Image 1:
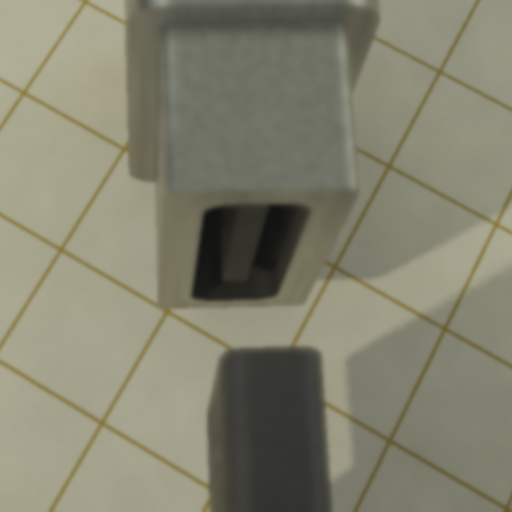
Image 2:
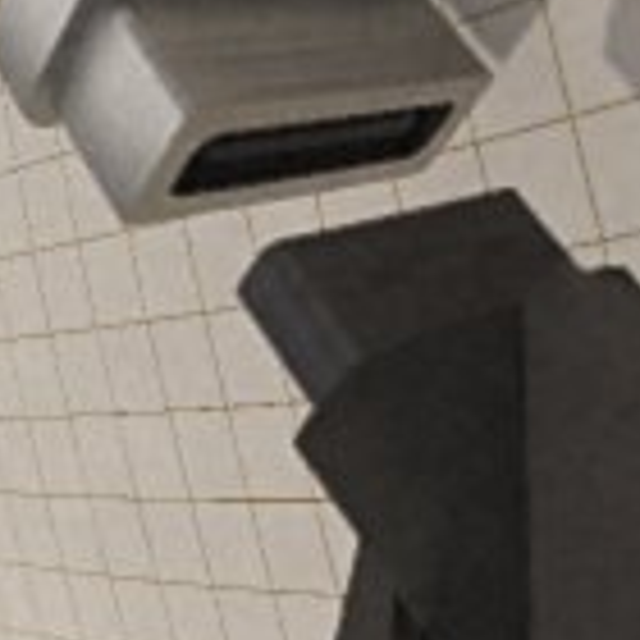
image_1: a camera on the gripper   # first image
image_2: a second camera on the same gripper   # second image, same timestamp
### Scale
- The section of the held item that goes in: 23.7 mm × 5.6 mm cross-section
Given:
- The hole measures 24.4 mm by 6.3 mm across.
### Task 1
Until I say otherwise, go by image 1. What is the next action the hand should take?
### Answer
Shift the held item 0.8 mm away from the camera. Then push it straight in.

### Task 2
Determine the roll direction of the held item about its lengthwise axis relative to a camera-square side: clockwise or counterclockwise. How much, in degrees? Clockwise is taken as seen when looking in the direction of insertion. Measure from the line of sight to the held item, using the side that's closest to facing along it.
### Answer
Clockwise, 4 degrees
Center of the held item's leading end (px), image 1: (257, 383)
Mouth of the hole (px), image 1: (244, 257)
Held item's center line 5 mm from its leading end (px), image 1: (261, 469)
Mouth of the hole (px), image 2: (322, 147)
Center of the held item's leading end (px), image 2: (384, 236)
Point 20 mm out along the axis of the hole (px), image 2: (499, 380)
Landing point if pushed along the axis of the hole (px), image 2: (316, 144)
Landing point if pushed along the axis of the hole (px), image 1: (251, 253)

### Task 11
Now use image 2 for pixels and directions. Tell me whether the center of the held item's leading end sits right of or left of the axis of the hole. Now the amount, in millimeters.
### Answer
Left, 0.3 mm
